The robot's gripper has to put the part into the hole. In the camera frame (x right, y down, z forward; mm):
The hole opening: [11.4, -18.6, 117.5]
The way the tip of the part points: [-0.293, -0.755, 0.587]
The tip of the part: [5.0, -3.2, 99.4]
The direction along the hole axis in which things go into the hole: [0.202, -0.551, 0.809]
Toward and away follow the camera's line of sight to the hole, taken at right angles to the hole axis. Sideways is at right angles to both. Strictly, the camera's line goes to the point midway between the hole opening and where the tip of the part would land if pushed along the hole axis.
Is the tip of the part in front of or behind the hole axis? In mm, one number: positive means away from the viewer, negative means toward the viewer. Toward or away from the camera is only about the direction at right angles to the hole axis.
2.8
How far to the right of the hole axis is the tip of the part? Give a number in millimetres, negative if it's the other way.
-0.9
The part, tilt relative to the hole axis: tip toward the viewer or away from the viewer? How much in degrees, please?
13° toward
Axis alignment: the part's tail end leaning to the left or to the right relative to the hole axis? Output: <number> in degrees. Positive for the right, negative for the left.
32
